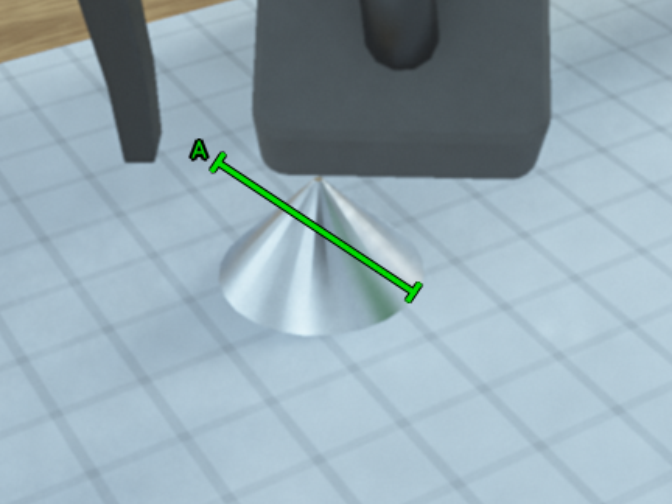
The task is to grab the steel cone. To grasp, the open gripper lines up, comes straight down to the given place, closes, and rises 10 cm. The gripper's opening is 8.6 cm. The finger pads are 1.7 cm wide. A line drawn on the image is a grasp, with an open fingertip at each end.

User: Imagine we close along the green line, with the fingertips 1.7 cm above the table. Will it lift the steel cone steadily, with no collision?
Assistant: No
